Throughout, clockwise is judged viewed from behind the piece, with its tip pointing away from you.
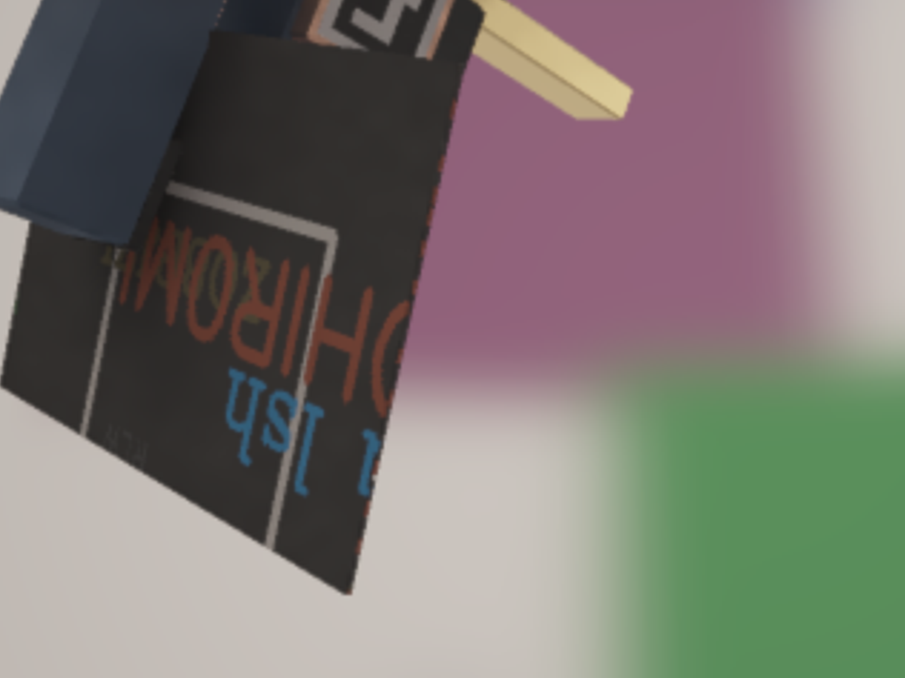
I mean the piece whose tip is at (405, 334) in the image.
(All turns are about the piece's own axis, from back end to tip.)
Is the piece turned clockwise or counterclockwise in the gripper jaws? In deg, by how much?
12° clockwise
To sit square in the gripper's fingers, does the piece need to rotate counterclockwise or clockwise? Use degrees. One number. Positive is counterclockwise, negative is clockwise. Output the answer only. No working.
12
